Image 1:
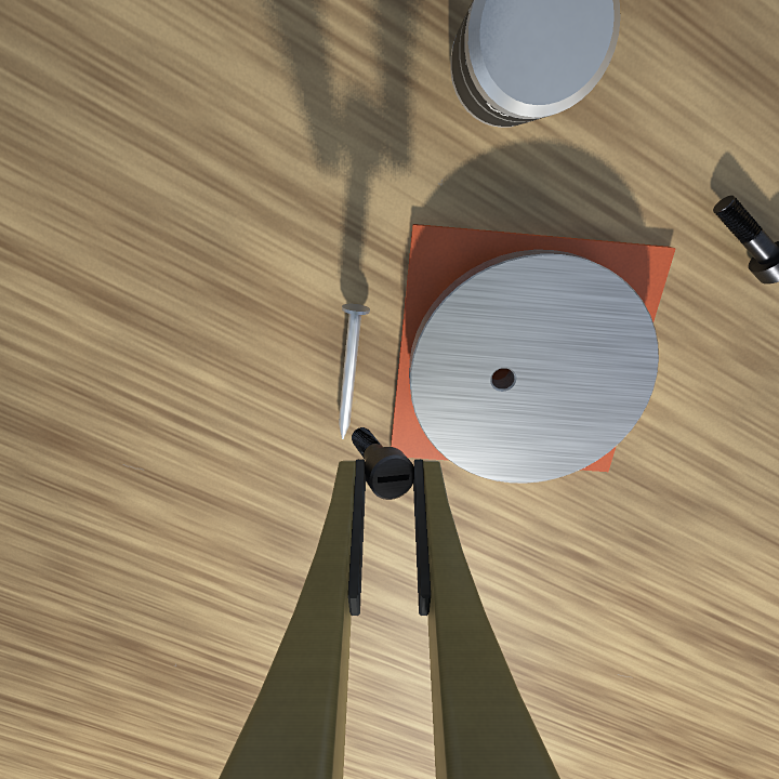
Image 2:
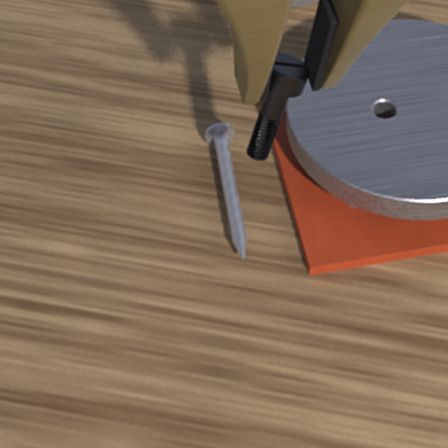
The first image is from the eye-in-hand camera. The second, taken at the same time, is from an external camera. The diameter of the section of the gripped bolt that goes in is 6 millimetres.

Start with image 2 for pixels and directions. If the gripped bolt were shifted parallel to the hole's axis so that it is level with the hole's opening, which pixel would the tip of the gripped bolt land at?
x=256, y=176
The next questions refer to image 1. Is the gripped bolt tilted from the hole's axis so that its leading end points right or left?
left
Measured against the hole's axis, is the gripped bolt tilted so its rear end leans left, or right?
right
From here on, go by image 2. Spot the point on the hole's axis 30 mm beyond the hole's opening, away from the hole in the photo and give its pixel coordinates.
x=392, y=28
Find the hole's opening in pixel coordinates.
x=384, y=108
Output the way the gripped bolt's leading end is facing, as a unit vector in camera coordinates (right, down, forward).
[-0.31, 0.81, 0.49]
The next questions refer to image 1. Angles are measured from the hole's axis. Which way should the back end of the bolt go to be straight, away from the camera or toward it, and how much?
Away from the camera, 3.7 degrees.
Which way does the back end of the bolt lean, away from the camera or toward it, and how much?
Toward the camera, 3.7 degrees.
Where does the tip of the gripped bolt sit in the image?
x=361, y=436
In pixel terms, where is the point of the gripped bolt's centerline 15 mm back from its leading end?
x=377, y=457
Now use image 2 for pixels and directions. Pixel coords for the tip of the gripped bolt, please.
x=256, y=154
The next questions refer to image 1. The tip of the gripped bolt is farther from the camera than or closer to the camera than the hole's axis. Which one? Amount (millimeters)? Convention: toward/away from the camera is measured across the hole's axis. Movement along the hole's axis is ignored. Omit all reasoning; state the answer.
5.9 mm farther
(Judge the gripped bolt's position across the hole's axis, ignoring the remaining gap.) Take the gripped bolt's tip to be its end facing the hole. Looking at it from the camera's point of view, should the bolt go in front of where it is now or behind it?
front
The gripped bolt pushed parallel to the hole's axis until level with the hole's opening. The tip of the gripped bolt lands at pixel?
x=362, y=422
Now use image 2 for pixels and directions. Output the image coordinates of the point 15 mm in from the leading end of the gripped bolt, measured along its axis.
x=273, y=107
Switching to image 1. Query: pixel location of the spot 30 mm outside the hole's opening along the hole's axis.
x=529, y=428
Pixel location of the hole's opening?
x=503, y=379
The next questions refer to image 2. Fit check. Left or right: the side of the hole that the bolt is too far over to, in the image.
Left
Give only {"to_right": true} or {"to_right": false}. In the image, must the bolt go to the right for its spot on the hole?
{"to_right": true}
